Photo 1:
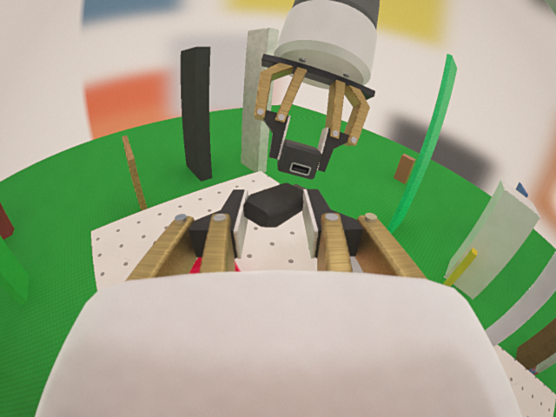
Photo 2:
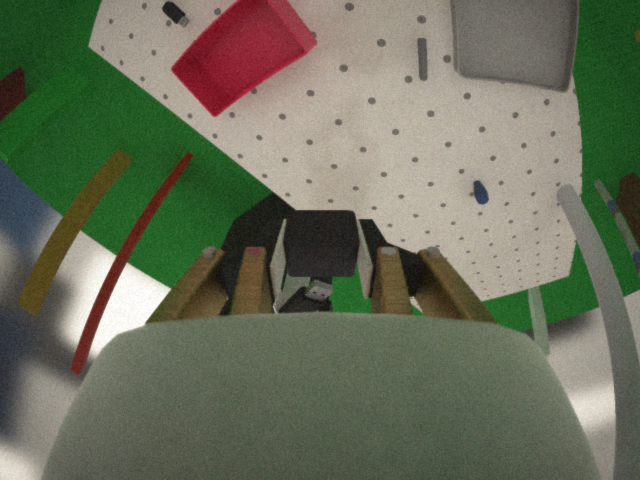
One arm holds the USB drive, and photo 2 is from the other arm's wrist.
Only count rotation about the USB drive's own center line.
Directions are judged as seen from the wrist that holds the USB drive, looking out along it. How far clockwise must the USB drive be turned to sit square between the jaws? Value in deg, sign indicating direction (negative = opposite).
-19

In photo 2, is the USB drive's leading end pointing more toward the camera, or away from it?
Toward
